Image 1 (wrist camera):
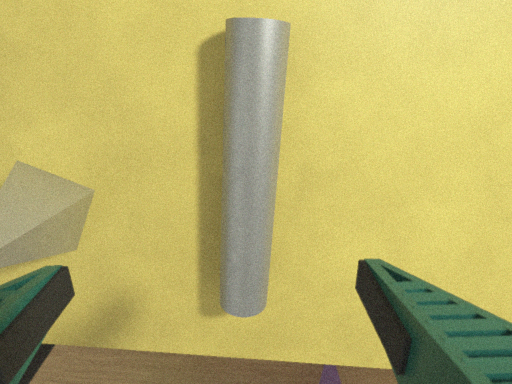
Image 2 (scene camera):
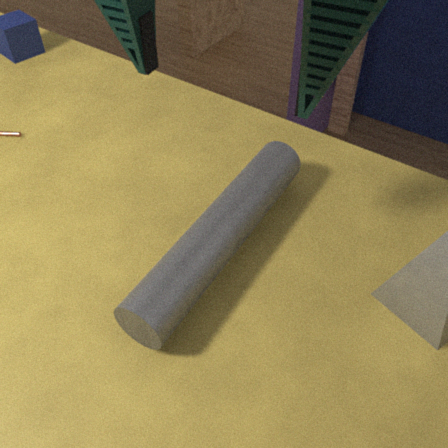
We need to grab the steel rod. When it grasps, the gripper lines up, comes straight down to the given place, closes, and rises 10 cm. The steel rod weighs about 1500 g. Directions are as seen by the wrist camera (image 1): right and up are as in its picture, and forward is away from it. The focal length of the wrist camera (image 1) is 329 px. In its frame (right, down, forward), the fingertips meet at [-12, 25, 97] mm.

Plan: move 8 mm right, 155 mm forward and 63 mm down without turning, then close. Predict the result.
It slips out as the fingers close.

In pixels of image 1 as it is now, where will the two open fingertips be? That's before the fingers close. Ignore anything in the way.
[196, 308] and [304, 305]

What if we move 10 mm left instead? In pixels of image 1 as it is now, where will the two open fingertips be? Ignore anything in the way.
[37, 279] and [322, 273]

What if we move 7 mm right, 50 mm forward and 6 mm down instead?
[150, 263] and [337, 259]

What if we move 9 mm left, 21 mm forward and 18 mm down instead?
[79, 315] and [312, 309]

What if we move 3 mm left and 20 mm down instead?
[62, 347] and [345, 339]

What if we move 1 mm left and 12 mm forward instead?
[88, 270] and [341, 265]

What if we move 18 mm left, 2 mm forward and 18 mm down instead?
[14, 339] and [293, 332]
